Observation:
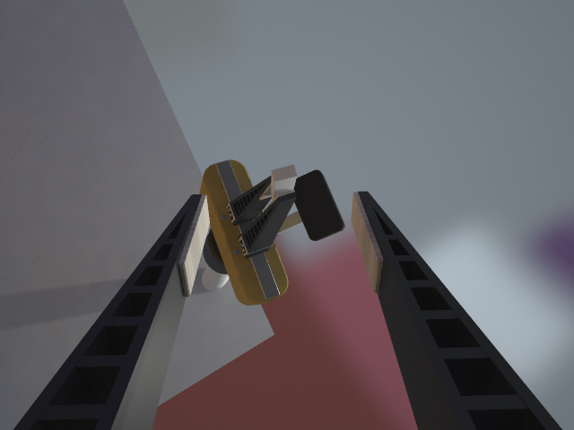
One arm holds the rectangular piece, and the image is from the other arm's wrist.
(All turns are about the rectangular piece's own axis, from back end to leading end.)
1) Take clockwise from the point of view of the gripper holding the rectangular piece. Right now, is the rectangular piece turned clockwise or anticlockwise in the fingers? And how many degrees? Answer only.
6.1° anticlockwise

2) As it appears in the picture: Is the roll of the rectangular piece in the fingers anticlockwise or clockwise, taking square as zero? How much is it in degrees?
6.1° clockwise
